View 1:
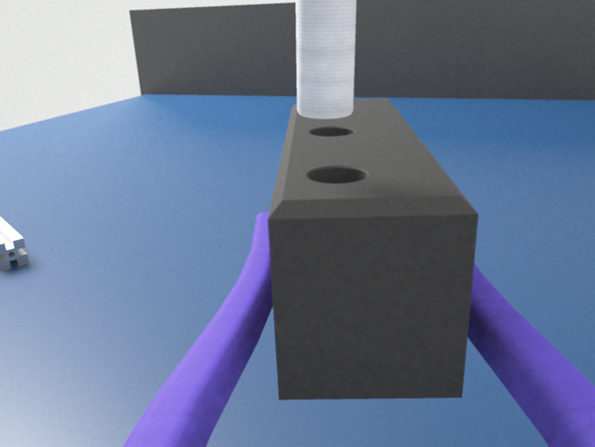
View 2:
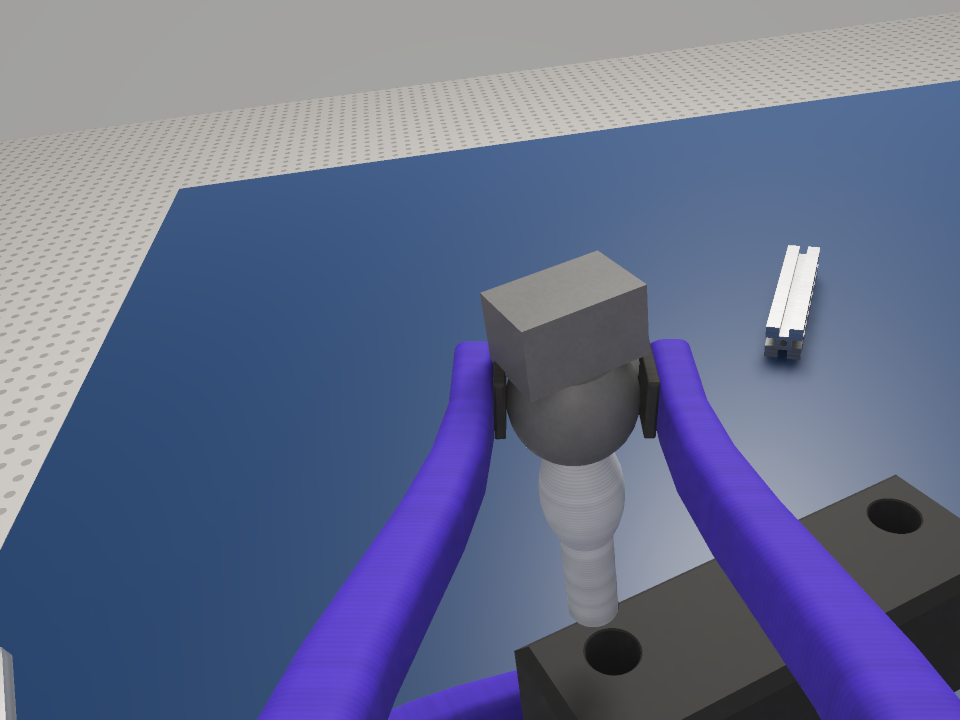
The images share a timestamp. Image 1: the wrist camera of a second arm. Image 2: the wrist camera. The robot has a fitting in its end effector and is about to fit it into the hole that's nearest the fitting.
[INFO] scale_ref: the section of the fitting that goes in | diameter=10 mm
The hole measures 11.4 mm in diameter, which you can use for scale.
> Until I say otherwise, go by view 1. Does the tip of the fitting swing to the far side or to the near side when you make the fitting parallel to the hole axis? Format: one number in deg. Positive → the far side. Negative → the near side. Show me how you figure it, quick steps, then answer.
If it were straight, the fitting would be seen about 80° from end-on
It's seen about 77° from end-on
Its rear end leans 80 - 77 = 3° to the near side, so its tip points to the far side
Answer: -3
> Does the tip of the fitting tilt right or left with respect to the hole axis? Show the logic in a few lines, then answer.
Tip at (325, 112)
10 mm back along its center line: (325, 54)
If it were straight, that would be at (324, 54)
The difference has a component of 1.6 px right
At about 5.83 px/mm, that's 1.6 / 5.83 = 0.3 mm
Its rear end leans asin(0.3 / 10) = 2° that way, so its tip points left
Answer: left
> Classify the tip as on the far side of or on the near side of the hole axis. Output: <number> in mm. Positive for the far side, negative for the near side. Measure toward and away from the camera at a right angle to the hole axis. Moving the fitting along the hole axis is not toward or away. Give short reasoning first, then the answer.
View 1: tip at (325, 112), hole at (337, 174)
View 2: tip at (593, 607), hole at (612, 651)
Let g be the gap along the axis, d the offset away from view 1's camera, and s the offset to the right in view 1
s ≈ -2.1 mm
In view 1 it looks 11.0 mm out along the axis: 0.96 g + 0.29 d = 11.0
In view 2 it looks -3.4 mm across the axis (right is positive): 0.88 d + 0.48 s = -3.4
Solving: g = 12.3 mm, d = -2.7 mm
Answer: -2.7
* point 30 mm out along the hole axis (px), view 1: (335, 5)
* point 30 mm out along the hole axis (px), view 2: (607, 543)
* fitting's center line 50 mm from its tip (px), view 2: (573, 410)
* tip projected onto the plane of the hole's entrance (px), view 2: (595, 649)
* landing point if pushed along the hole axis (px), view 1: (326, 178)
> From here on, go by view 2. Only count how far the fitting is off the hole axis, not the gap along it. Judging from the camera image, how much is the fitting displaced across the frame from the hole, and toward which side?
3.4 mm toward the left
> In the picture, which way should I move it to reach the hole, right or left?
right
